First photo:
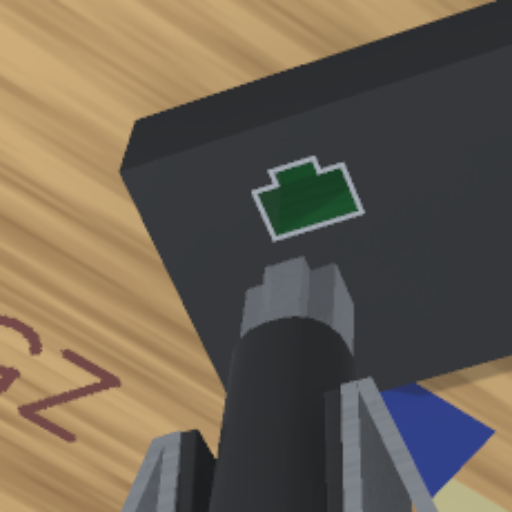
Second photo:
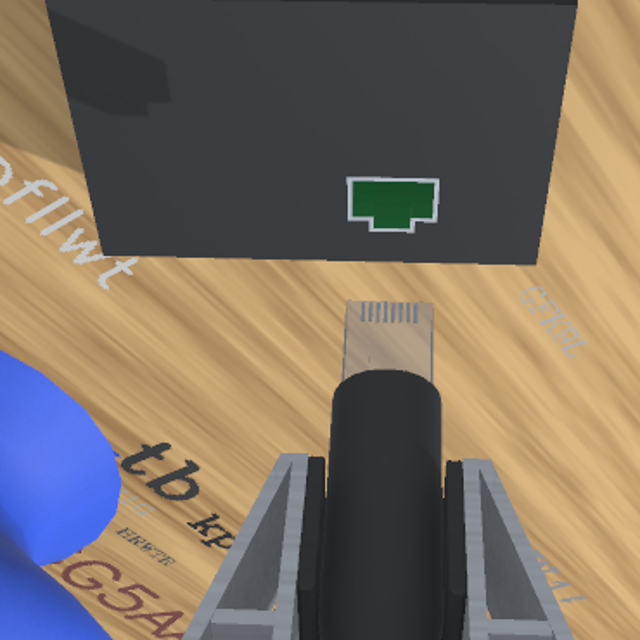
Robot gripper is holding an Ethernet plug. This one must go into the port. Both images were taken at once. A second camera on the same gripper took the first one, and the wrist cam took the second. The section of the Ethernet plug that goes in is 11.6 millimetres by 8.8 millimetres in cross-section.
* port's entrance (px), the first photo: (308, 202)
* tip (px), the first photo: (300, 296)
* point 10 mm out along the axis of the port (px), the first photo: (304, 239)
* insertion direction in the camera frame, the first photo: [0.05, -0.47, 0.88]
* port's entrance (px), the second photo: (392, 199)
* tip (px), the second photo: (389, 316)
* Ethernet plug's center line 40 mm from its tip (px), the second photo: (382, 572)
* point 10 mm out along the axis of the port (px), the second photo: (391, 246)
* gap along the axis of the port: 23.8 mm
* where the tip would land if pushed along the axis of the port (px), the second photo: (392, 199)
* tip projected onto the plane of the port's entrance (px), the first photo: (308, 202)
